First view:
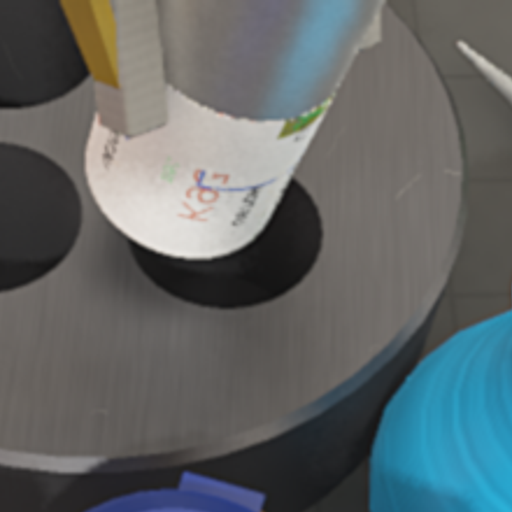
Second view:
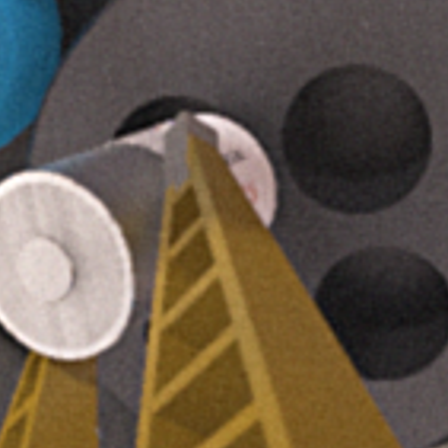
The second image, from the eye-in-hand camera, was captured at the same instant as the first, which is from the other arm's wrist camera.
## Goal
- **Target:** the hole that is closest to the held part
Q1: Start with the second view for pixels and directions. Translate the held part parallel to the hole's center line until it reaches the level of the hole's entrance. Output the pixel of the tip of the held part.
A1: (215, 179)

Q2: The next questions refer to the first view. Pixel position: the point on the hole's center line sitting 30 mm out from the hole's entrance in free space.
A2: (237, 97)

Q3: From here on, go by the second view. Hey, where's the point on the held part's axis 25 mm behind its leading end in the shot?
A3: (152, 216)

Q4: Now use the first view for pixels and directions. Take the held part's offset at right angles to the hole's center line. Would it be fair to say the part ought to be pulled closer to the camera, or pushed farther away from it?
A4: pulled

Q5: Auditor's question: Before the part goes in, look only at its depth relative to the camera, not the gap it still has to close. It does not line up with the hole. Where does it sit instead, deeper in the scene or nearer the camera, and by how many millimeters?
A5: Deeper in the scene, 3.8 mm

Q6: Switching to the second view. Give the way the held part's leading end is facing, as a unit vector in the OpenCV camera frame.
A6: [0.50, -0.14, 0.85]

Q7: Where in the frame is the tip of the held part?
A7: (207, 188)

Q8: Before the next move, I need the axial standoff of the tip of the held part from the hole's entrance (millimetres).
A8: 8.3

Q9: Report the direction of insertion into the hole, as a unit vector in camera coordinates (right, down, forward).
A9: [0.29, -0.15, 0.95]

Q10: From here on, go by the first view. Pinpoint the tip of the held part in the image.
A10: (180, 175)

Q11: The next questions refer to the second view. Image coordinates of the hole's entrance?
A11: (178, 168)

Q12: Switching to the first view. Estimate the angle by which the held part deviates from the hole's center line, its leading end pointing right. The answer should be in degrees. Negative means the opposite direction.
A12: -13

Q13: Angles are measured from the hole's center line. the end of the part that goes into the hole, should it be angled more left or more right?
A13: right

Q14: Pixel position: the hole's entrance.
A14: (224, 228)

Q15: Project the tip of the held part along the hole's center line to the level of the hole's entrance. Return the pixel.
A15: (179, 209)

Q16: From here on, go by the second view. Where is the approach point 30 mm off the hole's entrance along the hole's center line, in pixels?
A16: (142, 202)

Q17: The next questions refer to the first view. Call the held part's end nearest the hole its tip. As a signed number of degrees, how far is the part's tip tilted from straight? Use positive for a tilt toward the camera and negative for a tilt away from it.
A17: -3°

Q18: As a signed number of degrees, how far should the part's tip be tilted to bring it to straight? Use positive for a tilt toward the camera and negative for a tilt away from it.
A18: +3°
